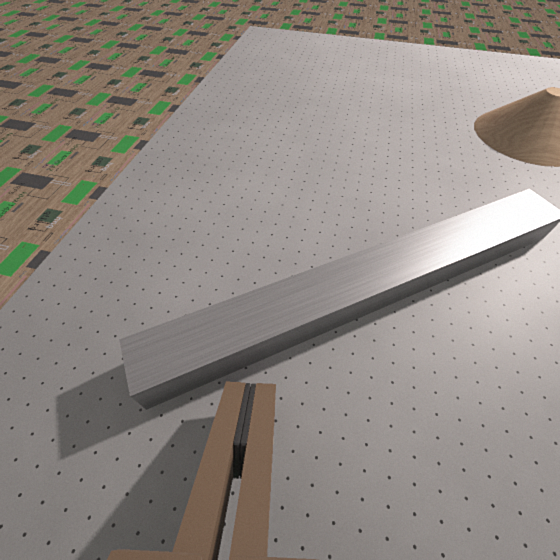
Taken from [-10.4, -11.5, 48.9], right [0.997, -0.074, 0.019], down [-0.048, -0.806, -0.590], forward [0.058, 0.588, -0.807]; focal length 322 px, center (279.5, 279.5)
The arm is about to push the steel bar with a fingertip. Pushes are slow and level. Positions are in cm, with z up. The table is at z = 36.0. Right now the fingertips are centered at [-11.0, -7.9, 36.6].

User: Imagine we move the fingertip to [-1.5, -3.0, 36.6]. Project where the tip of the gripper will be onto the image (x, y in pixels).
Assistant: [447, 279]

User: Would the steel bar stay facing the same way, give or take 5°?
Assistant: Yes.

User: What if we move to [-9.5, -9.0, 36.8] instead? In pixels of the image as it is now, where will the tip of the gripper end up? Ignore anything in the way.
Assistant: [295, 426]

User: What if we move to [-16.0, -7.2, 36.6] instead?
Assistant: [117, 387]
